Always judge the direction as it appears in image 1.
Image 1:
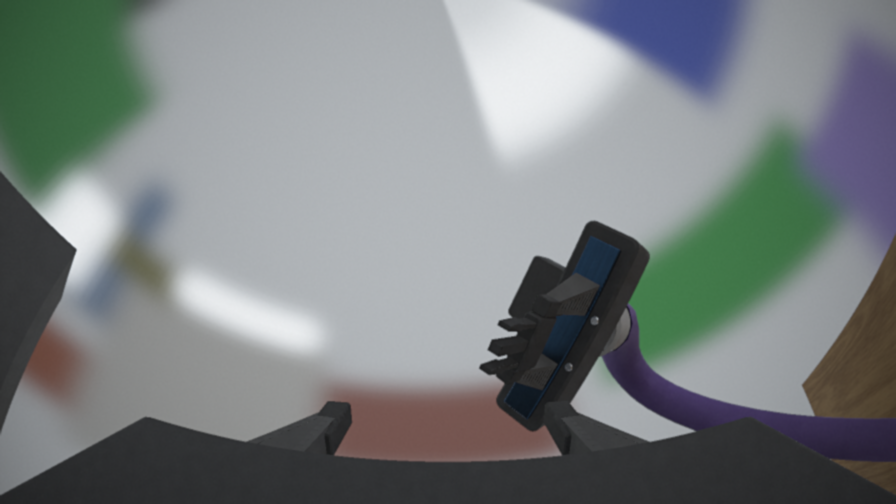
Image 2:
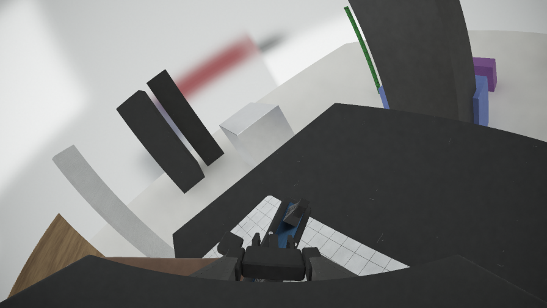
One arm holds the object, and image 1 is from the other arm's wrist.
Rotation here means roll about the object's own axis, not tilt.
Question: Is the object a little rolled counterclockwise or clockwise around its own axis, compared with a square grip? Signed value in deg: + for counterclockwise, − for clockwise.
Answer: +5
